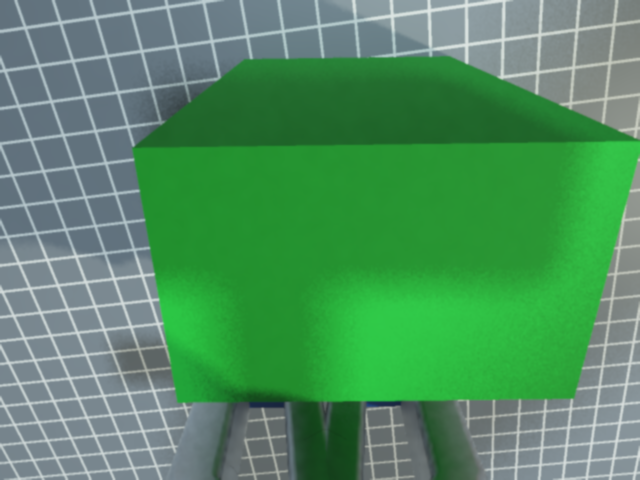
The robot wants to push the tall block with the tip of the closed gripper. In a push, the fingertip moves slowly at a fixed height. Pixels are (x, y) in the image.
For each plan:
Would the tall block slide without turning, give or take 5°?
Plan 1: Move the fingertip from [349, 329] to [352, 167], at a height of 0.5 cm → Yes
